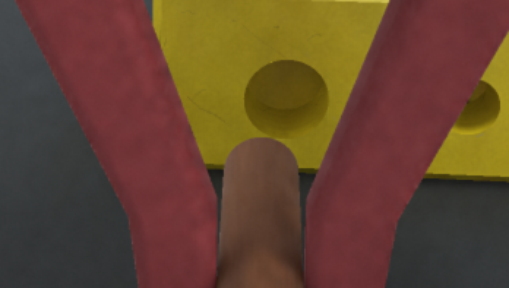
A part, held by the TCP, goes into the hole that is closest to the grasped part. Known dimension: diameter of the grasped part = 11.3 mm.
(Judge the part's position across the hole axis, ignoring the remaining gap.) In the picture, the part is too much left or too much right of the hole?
Too much left

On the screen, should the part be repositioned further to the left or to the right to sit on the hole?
It should be repositioned further to the right.

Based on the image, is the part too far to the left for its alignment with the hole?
Yes
